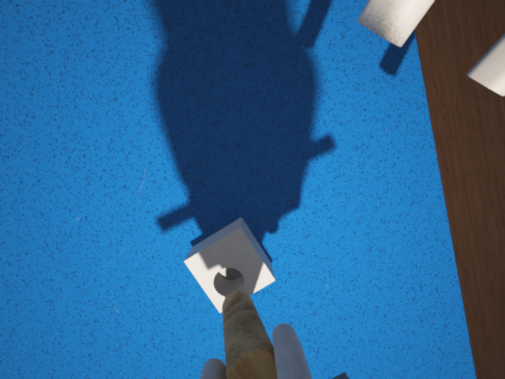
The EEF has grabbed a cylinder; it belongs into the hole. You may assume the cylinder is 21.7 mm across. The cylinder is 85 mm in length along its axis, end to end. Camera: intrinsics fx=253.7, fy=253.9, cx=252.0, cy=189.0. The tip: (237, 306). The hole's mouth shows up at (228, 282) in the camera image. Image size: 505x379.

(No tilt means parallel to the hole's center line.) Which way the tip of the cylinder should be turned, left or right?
It should be turned to the right.
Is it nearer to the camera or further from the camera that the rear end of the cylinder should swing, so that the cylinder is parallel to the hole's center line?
Further
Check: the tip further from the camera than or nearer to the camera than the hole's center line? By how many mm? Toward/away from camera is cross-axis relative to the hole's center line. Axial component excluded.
Further, 9.5 mm
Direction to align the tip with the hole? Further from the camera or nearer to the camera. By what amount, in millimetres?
Nearer, 9.5 mm
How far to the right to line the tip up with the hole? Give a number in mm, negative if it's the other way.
-7.9
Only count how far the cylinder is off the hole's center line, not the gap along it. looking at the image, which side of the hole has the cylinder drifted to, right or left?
right
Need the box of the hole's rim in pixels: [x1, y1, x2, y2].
[213, 267, 244, 297]
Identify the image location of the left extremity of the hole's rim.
(213, 281)
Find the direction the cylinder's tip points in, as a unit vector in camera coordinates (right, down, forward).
[-0.14, 0.12, 0.98]
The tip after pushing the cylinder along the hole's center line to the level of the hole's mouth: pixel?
(238, 295)
